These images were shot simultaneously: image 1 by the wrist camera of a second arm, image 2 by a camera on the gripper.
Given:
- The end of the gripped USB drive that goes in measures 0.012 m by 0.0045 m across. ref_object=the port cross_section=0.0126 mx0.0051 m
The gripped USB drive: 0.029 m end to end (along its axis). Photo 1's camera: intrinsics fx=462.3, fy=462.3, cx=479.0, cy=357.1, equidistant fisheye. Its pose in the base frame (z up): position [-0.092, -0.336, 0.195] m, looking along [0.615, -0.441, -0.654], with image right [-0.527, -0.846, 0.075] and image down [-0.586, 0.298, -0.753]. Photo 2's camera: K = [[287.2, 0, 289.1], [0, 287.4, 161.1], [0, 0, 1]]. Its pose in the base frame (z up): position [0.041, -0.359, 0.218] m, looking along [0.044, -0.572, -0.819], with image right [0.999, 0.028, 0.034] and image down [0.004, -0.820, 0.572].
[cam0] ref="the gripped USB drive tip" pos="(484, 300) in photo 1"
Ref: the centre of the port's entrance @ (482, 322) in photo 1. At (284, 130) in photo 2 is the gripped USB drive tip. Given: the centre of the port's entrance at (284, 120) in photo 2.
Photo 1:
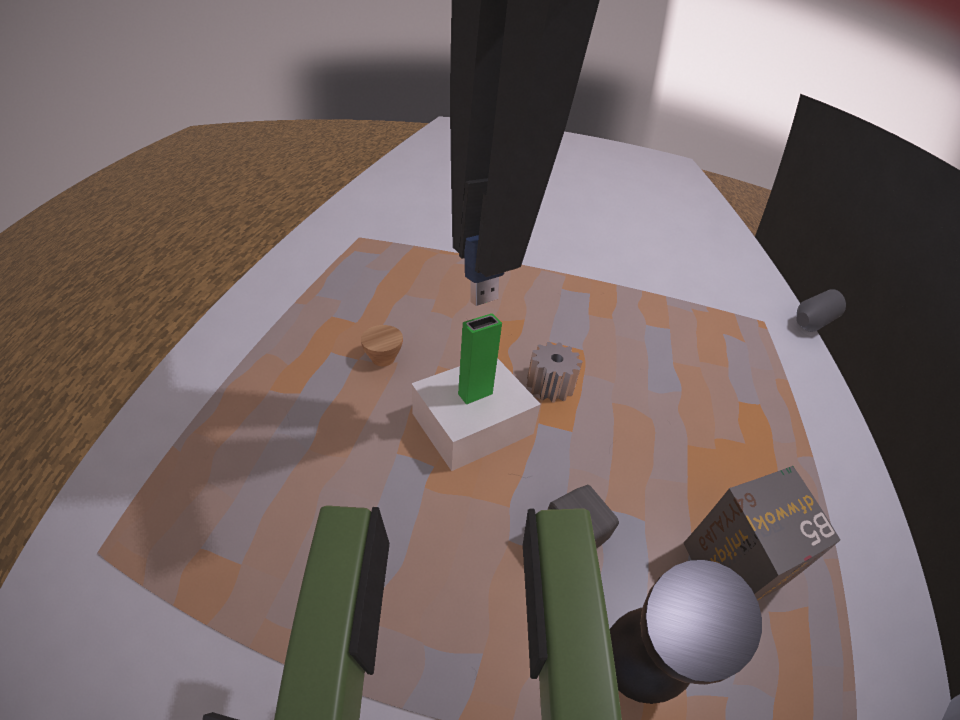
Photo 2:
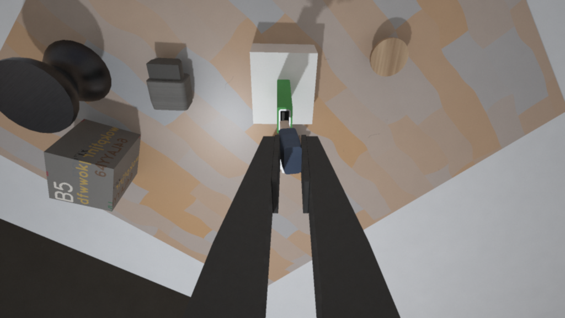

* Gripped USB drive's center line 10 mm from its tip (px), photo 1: (484, 280)
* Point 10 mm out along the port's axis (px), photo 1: (484, 304)
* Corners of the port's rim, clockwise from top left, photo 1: (467, 323), (491, 316), (497, 322), (473, 329)
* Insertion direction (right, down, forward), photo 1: [-0.07, 0.75, 0.65]
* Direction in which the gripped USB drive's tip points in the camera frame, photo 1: [0.00, 0.81, 0.58]
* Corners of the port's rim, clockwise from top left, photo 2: (280, 110), (289, 110), (288, 130), (280, 130)
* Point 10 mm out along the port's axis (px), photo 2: (285, 129)
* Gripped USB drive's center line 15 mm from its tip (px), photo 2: (288, 144)
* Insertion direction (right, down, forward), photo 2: [-0.03, -0.57, 0.82]
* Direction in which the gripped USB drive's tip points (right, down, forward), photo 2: [-0.15, -0.56, 0.82]
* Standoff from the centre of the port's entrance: 12.6 mm
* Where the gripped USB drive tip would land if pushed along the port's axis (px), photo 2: (283, 120)
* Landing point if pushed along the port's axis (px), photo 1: (482, 323)

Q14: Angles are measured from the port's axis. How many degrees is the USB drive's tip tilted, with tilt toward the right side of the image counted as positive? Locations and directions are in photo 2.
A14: -7°

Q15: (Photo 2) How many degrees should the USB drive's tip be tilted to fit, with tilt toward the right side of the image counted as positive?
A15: 7°

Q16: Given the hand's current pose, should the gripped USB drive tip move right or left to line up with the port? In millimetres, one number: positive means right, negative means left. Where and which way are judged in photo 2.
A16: 0.6

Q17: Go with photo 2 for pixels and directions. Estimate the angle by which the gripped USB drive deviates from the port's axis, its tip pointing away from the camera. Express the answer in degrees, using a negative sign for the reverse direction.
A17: 0

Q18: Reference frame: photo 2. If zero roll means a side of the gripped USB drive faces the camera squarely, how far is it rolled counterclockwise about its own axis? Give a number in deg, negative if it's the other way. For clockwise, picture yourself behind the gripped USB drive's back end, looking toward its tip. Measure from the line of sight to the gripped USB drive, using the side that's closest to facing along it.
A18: -14
